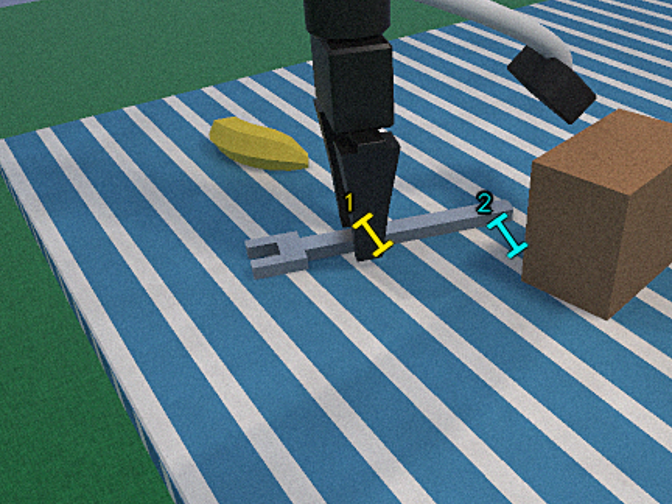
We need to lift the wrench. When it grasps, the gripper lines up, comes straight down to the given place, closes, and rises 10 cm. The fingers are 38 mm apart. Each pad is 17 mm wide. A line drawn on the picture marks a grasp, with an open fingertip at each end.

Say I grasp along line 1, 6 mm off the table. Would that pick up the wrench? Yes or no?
Yes
